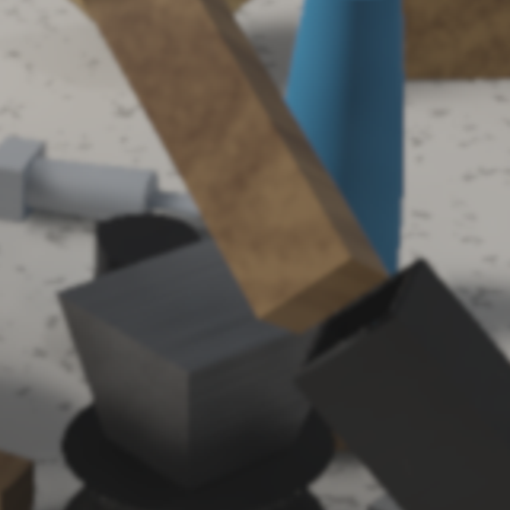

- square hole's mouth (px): x=356, y=316
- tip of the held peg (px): x=324, y=297
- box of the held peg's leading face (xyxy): [258, 257, 389, 334]
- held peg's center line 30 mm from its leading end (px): x=194, y=71
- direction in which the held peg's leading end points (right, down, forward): [0.39, 0.81, -0.45]
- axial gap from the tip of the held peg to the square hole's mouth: 8 mm
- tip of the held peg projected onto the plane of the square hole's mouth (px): x=375, y=357
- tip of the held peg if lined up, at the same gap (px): x=309, y=261
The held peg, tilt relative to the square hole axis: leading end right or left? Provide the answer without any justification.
left
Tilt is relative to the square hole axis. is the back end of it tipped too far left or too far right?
right
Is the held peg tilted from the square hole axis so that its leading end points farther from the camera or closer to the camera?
closer
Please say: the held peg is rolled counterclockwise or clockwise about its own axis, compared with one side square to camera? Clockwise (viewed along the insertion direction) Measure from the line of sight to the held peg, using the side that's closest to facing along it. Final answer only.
clockwise
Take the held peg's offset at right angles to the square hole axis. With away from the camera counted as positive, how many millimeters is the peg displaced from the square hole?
-20 mm
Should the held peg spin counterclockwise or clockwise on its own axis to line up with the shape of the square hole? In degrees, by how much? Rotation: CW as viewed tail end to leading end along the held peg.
clockwise, 13.9°
